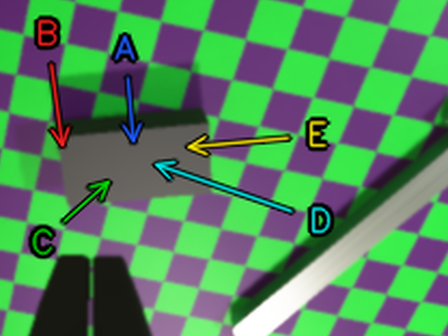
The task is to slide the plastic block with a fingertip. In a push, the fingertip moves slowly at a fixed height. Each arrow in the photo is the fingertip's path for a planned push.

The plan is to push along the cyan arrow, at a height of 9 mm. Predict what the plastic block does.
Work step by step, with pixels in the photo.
The push goes from [291, 211] to [156, 164].
In the photo, it goes mostly left.
The center of mass is at [134, 156].
The push's line passes through the center of mass.
Pushing left, through the center of mass, slides it with almost no turn.
Answer: It slides along with almost no turn.
